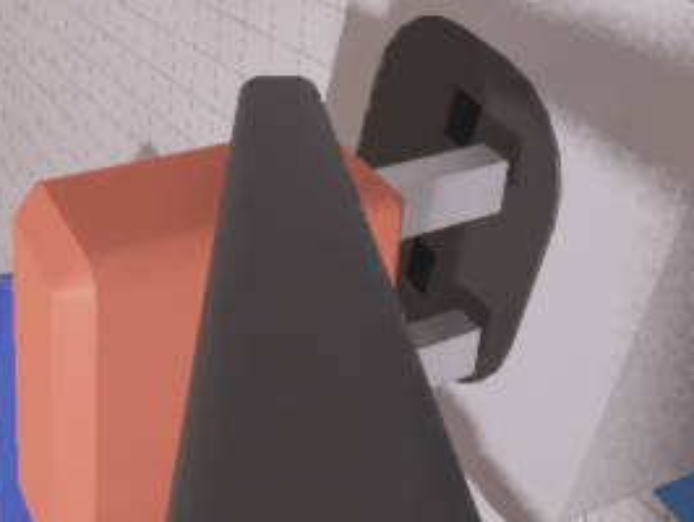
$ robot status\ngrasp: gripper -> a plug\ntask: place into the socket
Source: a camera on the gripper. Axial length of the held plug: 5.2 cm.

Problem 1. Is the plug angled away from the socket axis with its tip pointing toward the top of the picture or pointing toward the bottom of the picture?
up

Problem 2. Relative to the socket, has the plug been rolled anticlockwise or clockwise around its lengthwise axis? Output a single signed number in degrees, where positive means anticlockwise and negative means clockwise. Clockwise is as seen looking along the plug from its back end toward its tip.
5

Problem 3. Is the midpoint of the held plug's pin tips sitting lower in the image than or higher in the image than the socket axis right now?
lower

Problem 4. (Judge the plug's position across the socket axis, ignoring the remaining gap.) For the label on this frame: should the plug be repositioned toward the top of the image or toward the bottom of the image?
Top

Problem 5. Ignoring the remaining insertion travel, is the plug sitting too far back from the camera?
No.

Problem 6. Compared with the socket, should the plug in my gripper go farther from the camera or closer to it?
It should go farther from the camera.

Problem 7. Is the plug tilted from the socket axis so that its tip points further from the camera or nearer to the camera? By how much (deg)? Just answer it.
nearer, 3°

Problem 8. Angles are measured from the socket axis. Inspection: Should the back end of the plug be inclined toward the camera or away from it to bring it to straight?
The back end should be inclined 3° toward the camera.

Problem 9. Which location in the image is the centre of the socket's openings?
(438, 196)

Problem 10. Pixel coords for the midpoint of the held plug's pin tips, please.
(481, 260)

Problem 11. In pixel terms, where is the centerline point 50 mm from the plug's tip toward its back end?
(59, 390)

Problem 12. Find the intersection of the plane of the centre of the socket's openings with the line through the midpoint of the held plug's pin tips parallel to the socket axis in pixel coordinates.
(506, 255)

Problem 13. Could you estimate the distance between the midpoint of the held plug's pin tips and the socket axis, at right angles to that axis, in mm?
12.9 mm
